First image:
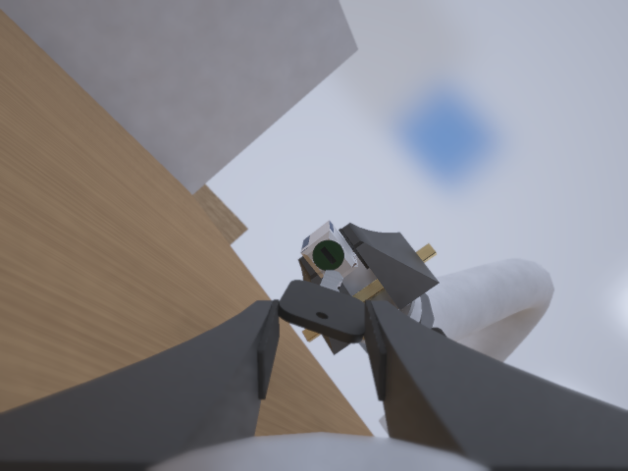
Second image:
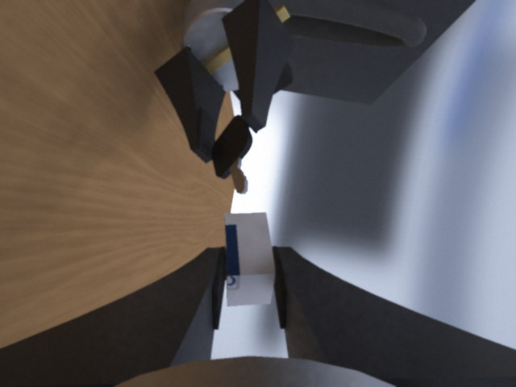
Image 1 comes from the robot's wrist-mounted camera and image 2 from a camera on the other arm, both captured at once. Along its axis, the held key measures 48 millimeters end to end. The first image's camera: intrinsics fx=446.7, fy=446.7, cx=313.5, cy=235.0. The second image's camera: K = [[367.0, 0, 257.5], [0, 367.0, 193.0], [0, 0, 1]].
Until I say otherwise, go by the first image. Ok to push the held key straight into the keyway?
Not yet. Tilt the held key's rear end 7° to the right and 3° toward the top of the picture, pivoting on its leading end. Turn it 34° clockwise, as seen from its rear end. Shift the held key 2.8 mm to the left and 2.9 mm toward the top of the picture. Then slide it straight in.
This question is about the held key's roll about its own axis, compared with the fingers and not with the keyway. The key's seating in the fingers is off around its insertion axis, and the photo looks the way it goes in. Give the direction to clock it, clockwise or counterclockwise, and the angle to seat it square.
counterclockwise, 17°
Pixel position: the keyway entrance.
[328, 255]
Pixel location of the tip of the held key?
[335, 273]
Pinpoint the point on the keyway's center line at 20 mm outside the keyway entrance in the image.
[328, 268]
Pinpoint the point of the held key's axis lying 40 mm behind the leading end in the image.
[321, 316]
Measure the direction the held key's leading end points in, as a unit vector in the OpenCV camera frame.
[0.15, -0.25, 0.96]
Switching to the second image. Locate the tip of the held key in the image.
[244, 192]
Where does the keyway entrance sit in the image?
[246, 229]
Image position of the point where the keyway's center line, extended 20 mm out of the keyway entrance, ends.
[243, 194]
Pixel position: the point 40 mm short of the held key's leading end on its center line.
[228, 140]
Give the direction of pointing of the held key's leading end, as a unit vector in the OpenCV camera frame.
[0.23, 0.68, -0.70]
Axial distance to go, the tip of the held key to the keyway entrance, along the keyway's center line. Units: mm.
17.6 mm
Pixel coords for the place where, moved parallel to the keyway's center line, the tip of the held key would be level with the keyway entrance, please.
[247, 222]
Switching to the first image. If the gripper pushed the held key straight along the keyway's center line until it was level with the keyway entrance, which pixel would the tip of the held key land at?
[334, 262]
